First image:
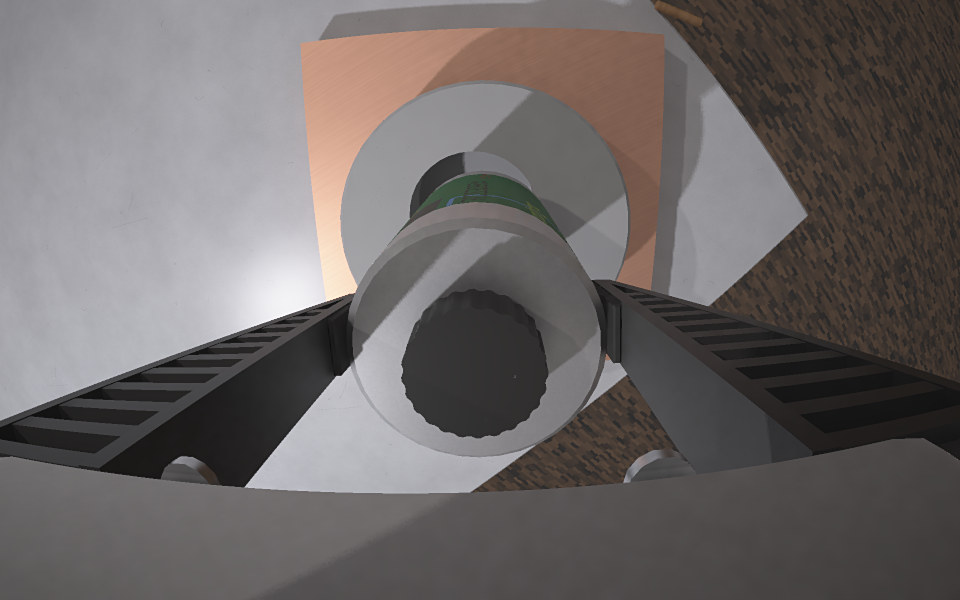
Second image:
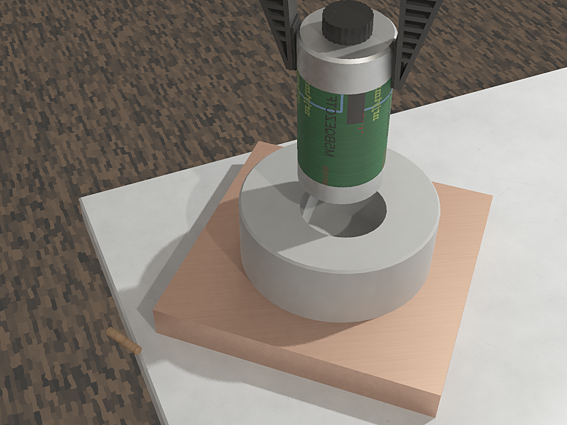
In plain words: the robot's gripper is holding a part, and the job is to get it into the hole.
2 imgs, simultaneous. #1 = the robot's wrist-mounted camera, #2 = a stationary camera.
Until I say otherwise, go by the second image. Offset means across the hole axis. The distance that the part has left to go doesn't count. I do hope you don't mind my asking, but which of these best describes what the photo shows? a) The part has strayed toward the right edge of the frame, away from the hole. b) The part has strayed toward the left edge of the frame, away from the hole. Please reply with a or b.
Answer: b

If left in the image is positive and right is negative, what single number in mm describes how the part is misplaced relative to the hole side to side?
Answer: +3.7 mm

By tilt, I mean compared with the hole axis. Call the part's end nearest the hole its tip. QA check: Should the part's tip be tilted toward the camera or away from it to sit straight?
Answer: The tip should be tilted 4° toward the camera.

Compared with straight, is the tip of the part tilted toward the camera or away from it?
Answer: The tip is tilted 4° away from the camera.

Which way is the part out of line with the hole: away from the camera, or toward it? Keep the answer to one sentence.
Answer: It is out of line away from the camera.

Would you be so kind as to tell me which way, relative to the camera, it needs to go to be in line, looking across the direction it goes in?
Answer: Toward the camera
